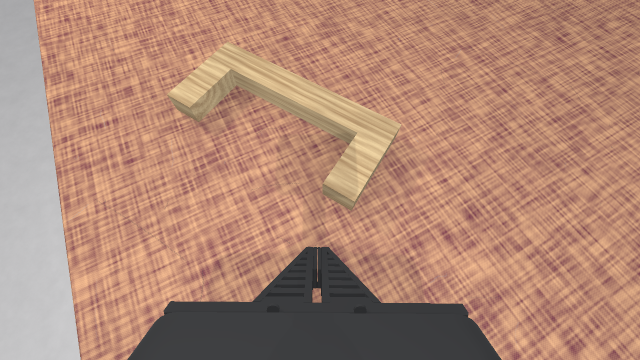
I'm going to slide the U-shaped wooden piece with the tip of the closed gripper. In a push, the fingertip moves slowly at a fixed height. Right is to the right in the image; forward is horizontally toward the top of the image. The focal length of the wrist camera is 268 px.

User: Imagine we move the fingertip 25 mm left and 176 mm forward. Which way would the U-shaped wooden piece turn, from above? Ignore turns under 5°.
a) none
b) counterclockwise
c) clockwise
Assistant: b

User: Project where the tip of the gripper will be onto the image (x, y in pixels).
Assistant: [290, 49]

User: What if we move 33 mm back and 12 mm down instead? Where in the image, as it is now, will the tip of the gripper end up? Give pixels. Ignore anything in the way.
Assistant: [317, 318]

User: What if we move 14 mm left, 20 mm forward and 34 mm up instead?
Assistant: [289, 203]
